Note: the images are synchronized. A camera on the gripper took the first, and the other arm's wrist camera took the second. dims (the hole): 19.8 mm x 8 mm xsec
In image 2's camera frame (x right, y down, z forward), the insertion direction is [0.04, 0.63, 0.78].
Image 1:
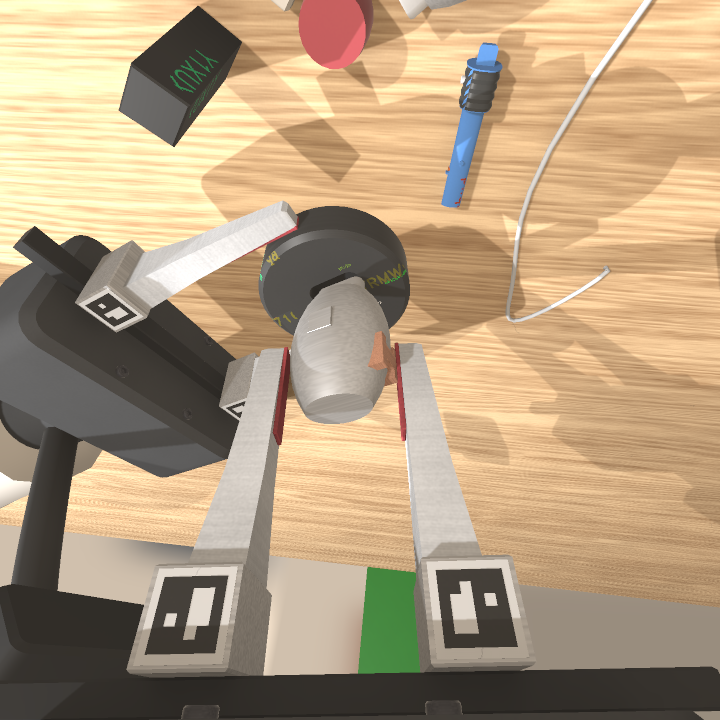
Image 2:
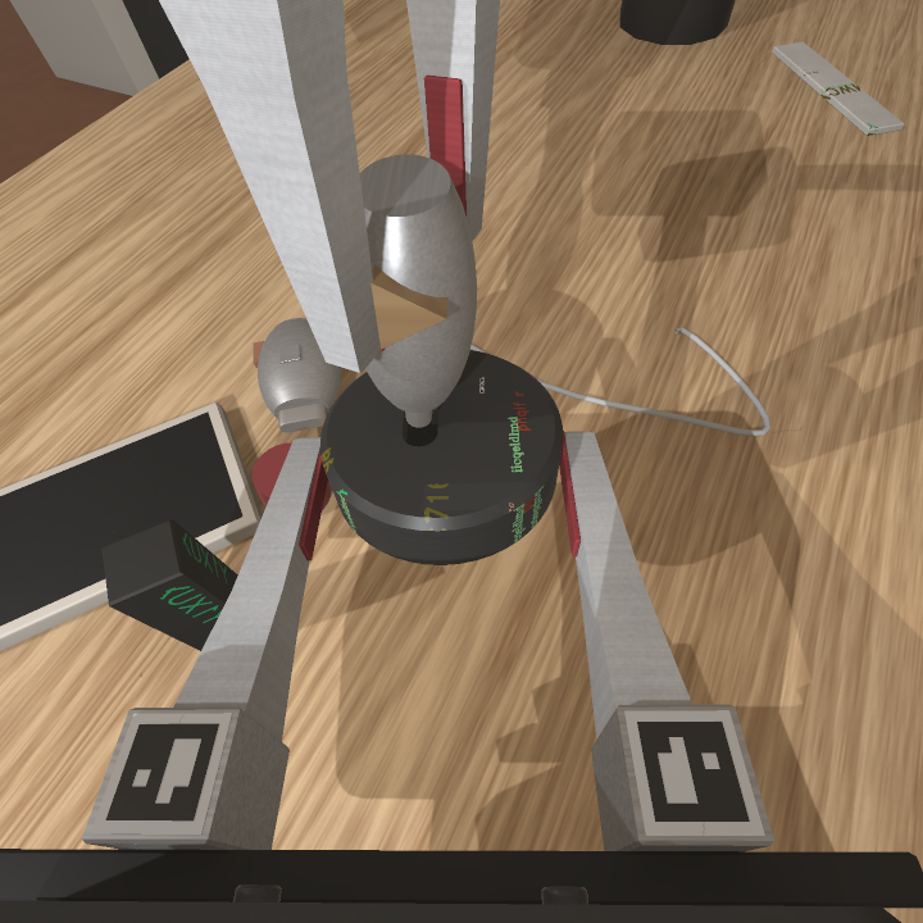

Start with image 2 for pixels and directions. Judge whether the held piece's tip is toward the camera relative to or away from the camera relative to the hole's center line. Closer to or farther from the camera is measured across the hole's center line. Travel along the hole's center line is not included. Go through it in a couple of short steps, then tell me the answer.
Image 2: leading end at (421,400), hole at (421,413)
Image 1: leading end at (341,288), hole at (334,287)
Let g be the gap along the axis, d the offset away from image 2's camera, and s the offset to the right in image 2
s ≈ 0.4 mm
In image 2 it looks 3.1 mm out along the axis: 0.7 g + 0.72 d = 3.1
In image 1 it looks 0.0 mm out along the axis: 0.65 g - 0.49 d + 0.58 s = 0.0
Solving: g = 1.7 mm, d = 2.7 mm
Final answer: away
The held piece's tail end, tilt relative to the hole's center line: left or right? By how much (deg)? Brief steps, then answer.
Leading end at (421,400)
30 mm back along its center line: (411,288)
If it were straight, that would be at (405,285)
The difference has a component of 5.6 px right
At about 5.36 px/mm, that's 5.6 / 5.36 = 1.0 mm
Its tail end leans asin(1.0 / 30) = 2° that way, so its leading end points left
Final answer: right, 2°
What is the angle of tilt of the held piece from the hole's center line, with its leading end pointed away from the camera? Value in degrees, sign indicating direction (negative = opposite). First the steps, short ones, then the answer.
Leading end at (421,400)
30 mm back along its center line: (411,288)
If it were straight, that would be at (405,285)
The difference has a component of 2.8 px toward the camera
At about 3.07 px/mm, that's 2.8 / 3.07 = 0.9 mm
Its tail end leans asin(0.9 / 30) = 2° that way, so its leading end points away from the camera
Final answer: 2
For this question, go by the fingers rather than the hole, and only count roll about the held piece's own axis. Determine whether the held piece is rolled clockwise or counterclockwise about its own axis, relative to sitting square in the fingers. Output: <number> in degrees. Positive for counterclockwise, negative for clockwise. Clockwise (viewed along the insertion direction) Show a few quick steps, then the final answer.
Across its leading end, its midline runs from (409,399) to (433,400)
Square in the fingers, that would run from (410,396) to (431,403)
So it's rolled about 24° counterclockwise
Final answer: 24
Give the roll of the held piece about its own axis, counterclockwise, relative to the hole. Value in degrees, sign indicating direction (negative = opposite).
-2
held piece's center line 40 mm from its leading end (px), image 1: (339,382)
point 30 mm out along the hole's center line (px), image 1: (332,351)
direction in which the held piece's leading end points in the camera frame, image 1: [-0.01, -0.79, 0.61]
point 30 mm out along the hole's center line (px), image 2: (405,302)
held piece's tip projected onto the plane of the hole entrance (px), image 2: (421,405)
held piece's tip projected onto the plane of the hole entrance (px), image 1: (341,284)
